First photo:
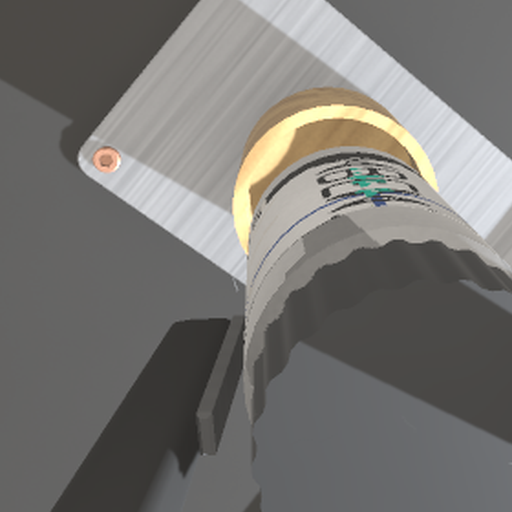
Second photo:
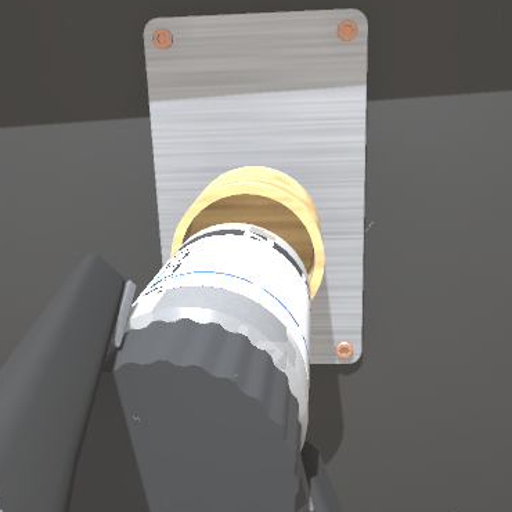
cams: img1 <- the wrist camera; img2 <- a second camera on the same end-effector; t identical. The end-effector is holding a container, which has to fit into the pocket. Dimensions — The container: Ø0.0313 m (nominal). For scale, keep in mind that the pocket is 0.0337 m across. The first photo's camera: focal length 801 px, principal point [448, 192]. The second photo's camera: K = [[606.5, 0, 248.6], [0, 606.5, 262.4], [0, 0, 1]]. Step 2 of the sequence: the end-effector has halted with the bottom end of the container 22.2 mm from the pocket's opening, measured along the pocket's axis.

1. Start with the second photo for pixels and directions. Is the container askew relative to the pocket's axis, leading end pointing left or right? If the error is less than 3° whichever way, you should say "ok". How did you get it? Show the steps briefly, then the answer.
Leading end at [237, 291]
50 mm back along its center line: [192, 413]
If it were straight, that would be at [204, 417]
The difference has a component of 12.2 px left
At about 7.33 px/mm, that's 12.2 / 7.33 = 1.7 mm
Its rear end leans asin(1.7 / 50) = 2° that way, so its leading end points right
So: ok
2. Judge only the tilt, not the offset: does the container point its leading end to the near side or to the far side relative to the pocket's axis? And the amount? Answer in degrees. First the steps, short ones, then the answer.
Leading end at [237, 291]
50 mm back along its center line: [192, 413]
If it were straight, that would be at [204, 417]
The difference has a component of 0.2 px to the far side
At about 6.39 px/mm, that's 0.2 / 6.39 = 0.0 mm
Its rear end leans asin(0.0 / 50) = 0° that way
So: 0°
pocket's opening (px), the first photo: [338, 206]
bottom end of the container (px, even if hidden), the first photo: [347, 239]
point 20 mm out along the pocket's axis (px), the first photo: [347, 237]
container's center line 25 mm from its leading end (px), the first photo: [368, 291]
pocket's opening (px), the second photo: [247, 260]
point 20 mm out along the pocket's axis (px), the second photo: [239, 287]
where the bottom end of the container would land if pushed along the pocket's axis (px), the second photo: [246, 261]
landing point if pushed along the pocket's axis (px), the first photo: [338, 205]
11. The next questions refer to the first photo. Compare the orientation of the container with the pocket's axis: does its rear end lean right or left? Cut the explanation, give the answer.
right
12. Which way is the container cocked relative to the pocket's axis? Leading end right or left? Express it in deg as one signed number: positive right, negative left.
-2
